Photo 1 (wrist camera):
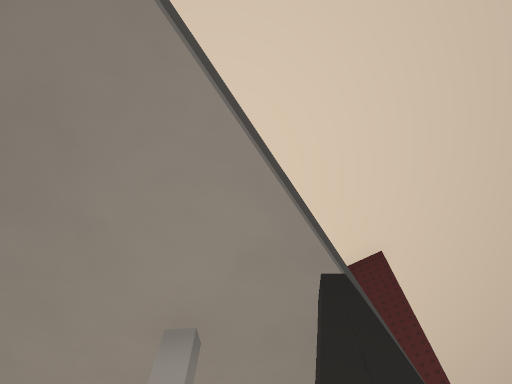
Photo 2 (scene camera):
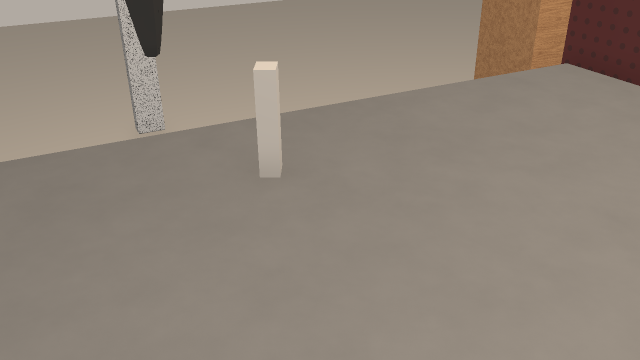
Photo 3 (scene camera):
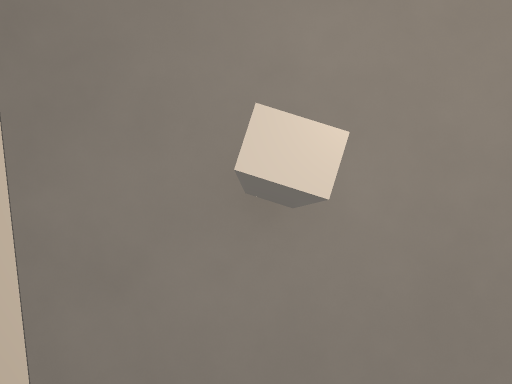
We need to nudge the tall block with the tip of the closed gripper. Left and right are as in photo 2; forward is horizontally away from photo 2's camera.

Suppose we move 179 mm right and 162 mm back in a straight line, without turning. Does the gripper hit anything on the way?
Yes
